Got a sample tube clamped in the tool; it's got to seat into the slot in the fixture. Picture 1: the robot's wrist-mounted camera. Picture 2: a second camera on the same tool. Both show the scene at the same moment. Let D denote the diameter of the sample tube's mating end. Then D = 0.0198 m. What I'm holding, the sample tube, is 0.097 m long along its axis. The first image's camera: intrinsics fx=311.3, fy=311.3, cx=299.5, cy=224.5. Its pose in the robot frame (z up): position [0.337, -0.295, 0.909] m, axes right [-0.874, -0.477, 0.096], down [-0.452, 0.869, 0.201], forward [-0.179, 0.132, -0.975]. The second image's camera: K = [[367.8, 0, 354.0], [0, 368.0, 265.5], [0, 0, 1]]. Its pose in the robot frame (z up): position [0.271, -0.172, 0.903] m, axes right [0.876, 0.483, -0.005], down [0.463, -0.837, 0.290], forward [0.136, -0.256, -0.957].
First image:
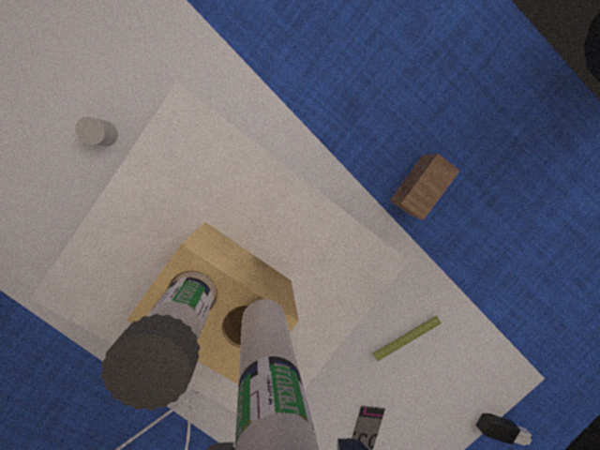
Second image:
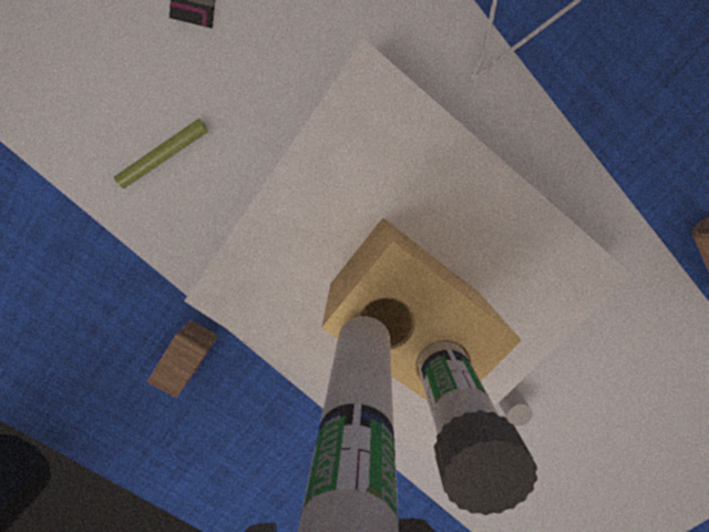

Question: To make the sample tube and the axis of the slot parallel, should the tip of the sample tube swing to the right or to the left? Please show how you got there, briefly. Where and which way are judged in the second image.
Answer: Tip at (364, 338)
50 mm back along its center line: (355, 440)
If it were straight, that would be at (368, 432)
The difference has a component of 13.2 px to the left
At about 3.91 px/mm, that's 13.2 / 3.91 = 3.4 mm
Its rear end leans asin(3.4 / 50) = 4° that way, so its tip points to the right
=> left
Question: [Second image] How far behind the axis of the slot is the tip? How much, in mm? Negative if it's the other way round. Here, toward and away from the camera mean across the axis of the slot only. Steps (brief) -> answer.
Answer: The second image: tip at (364, 338), slot at (386, 324)
The first image: tip at (263, 318), slot at (246, 327)
Let g be the gap along the axis, d the offset away from the second image's camera, and s the offset to the right in the second image
s ≈ -8.9 mm
In the second image it looks 3.8 mm out along the axis: 0.44 g + 0.89 d + 0.06 s = 3.8
In the first image it looks -4.5 mm out along the axis: 0.5 g - 0.83 d + 0.24 s = -4.5
Solving: g = 1.8 mm, d = 4.0 mm
=> +4.0
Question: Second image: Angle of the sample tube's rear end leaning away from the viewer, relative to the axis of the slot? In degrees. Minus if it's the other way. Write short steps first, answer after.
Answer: If it were straight, the sample tube would be seen about 28° from end-on
It's seen about 31° from end-on
Its rear end leans 31 - 28 = 3° away from the viewer, so its tip points toward the viewer
=> +3
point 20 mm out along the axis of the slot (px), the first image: (242, 353)
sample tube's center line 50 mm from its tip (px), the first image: (270, 390)
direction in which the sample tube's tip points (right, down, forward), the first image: [-0.16, -0.14, 0.98]
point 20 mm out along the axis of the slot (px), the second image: (390, 351)
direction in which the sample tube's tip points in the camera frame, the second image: [0.07, -0.34, 0.94]
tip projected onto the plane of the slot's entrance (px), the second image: (364, 335)
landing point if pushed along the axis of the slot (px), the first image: (263, 316)
